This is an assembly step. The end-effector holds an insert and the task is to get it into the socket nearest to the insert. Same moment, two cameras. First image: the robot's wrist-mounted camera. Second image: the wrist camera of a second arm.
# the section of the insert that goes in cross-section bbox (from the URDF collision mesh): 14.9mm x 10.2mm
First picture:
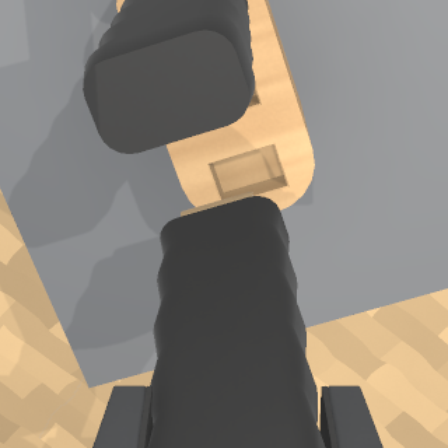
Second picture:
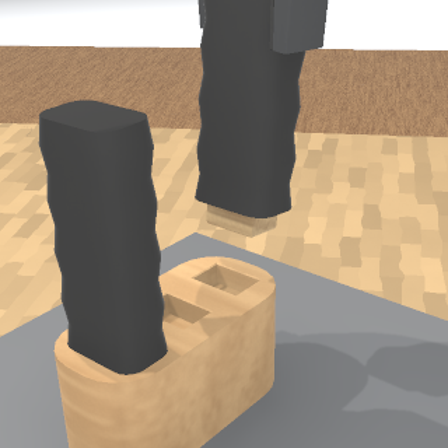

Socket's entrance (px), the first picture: [248, 175]
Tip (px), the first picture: [223, 220]
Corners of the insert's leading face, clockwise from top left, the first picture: [182, 211], [250, 191], [264, 229], [197, 248]
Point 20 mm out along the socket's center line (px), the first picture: [250, 219]
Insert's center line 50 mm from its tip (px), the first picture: [235, 425]
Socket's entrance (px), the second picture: [226, 278]
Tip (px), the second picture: [241, 225]
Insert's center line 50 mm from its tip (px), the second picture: [253, 22]
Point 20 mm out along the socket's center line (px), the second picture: [224, 211]
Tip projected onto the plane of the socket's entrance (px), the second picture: [241, 284]
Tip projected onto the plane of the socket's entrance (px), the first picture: [224, 182]
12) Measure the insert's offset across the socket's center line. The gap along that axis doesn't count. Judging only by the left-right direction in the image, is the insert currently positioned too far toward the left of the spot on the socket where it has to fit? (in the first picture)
Yes
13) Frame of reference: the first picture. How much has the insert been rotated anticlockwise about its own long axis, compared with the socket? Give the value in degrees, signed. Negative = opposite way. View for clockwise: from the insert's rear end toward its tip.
-1
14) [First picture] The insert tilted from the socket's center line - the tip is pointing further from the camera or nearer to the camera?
Nearer
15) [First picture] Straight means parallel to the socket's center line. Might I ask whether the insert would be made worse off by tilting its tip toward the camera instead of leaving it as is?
Yes
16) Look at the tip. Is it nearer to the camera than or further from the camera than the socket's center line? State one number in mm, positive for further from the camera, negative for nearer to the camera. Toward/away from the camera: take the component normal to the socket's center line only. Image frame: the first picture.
1.5
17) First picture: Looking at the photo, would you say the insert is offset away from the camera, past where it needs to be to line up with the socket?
Yes
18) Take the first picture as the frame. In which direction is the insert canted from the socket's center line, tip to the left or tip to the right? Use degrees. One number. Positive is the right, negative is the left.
-2
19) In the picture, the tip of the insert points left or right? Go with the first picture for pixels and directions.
left
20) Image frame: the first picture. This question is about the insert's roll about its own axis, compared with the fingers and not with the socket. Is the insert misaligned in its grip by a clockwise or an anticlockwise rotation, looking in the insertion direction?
Anticlockwise
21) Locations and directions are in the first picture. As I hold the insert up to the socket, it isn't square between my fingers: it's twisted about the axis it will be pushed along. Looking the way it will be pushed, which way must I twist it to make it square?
Clockwise
